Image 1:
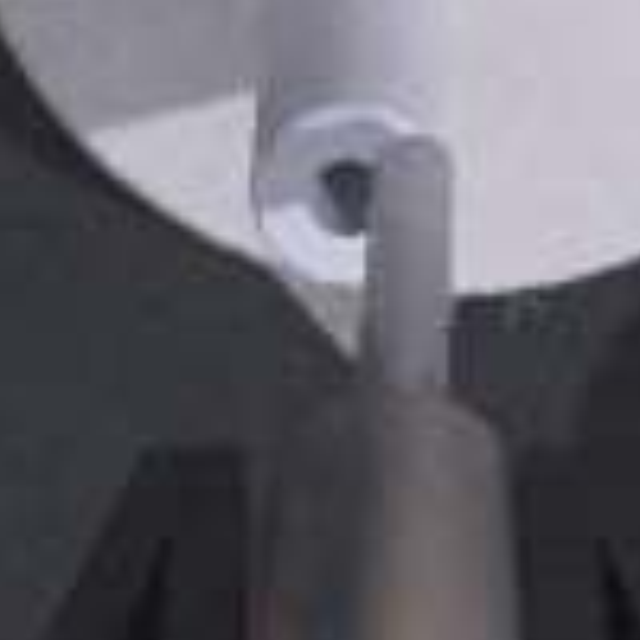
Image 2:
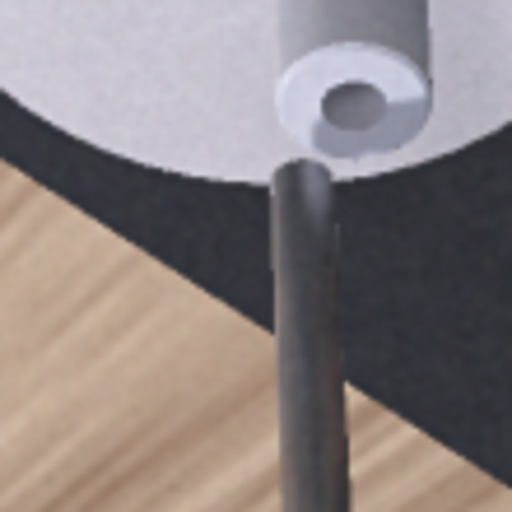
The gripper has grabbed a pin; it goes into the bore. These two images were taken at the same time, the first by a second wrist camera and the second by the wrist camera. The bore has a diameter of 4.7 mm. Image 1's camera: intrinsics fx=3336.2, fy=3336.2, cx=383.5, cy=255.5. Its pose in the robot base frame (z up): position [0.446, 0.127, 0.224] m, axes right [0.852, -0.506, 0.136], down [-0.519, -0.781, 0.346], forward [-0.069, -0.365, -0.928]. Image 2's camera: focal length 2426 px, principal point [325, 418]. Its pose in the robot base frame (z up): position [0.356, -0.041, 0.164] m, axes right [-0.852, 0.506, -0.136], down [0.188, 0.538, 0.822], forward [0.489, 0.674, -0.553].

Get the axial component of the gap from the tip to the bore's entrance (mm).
3.9 mm
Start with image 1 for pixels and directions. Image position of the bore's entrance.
[348, 198]
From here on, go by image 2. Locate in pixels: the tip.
[302, 182]
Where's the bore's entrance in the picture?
[354, 106]
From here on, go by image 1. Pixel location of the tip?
[414, 170]
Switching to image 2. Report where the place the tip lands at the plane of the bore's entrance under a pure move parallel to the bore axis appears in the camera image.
[302, 143]
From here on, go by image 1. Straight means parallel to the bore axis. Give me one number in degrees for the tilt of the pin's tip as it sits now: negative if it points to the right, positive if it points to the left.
-2°
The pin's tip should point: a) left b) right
a
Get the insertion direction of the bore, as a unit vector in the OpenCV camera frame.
[0.00, -0.45, 0.89]
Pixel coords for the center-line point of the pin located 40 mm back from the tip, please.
[388, 568]
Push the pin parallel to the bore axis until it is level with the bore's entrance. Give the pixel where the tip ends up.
[414, 140]
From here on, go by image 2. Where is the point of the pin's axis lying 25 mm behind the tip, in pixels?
[314, 458]
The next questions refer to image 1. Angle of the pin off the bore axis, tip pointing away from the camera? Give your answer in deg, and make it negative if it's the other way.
0
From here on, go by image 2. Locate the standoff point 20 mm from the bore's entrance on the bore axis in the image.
[357, 317]
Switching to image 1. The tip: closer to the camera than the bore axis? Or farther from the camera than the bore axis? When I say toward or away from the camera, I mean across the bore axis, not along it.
closer
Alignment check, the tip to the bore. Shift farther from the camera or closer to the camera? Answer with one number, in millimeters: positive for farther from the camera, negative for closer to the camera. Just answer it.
+3.6
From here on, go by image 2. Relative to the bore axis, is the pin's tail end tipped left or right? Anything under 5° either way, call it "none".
none
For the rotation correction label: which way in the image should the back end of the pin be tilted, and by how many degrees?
Left, 2°
